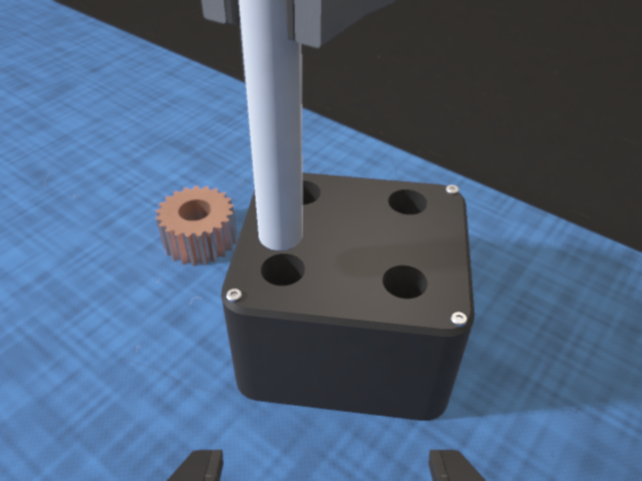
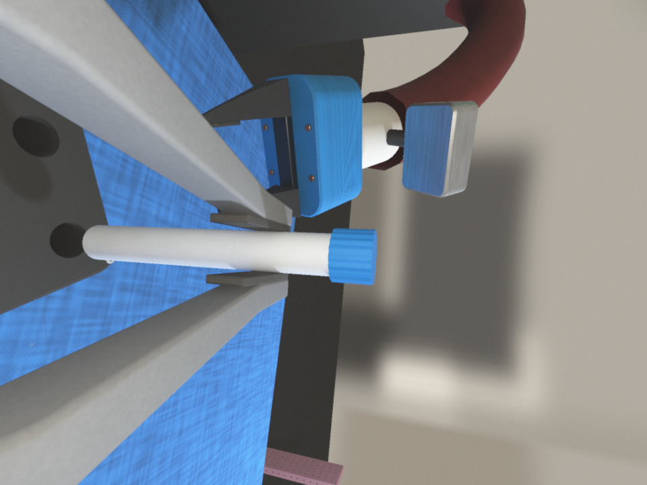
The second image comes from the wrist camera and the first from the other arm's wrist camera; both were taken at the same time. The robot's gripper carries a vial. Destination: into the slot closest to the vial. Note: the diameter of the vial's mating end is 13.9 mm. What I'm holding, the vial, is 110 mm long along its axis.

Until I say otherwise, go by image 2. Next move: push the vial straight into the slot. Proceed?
Yes. It's lined up and straight, so guide it straight in.
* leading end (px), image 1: (281, 236)
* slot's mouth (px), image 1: (282, 269)
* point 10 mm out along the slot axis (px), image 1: (281, 248)
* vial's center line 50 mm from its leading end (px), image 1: (274, 96)
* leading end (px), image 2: (98, 242)
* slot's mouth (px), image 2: (70, 240)
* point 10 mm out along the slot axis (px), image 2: (88, 241)
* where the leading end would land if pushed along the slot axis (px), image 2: (70, 240)
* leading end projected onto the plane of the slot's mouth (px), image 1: (282, 269)
